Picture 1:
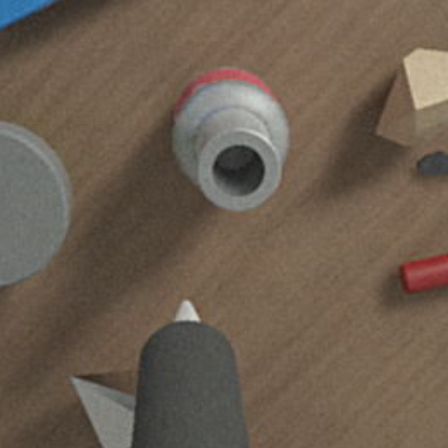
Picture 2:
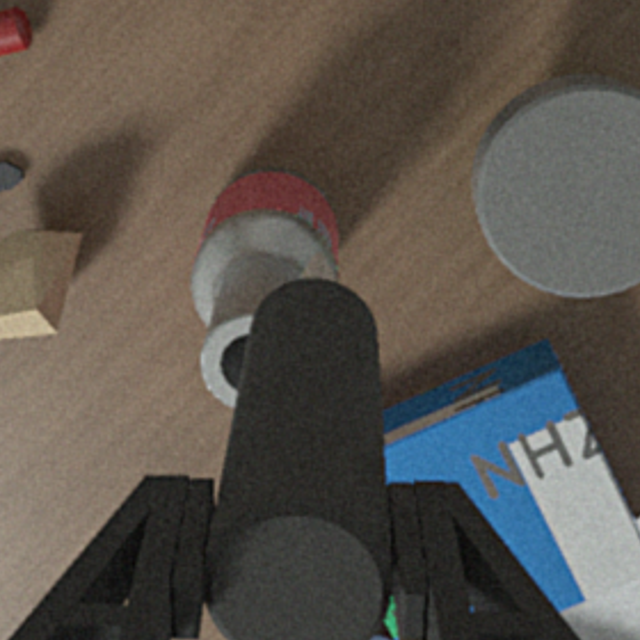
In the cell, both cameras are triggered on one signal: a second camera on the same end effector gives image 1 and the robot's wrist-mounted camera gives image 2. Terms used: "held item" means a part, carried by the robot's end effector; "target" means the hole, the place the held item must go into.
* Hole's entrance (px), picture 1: [238, 170]
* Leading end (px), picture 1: [185, 305]
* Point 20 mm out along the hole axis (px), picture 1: [243, 191]
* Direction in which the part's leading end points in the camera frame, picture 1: [-0.01, -0.26, 0.97]
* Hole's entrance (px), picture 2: [253, 364]
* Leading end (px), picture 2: [318, 259]
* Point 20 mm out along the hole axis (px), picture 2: [245, 417]
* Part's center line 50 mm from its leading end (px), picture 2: [309, 403]
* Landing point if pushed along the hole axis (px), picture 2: [319, 227]
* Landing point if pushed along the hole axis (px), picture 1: [186, 280]

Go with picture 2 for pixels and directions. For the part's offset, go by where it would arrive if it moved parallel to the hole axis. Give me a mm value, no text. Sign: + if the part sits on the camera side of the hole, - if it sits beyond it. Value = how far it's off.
24.5

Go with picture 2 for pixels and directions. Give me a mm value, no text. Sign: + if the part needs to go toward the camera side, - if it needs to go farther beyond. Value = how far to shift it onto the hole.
-24.5

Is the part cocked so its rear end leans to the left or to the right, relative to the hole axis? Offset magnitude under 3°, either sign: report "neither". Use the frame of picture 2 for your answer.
neither
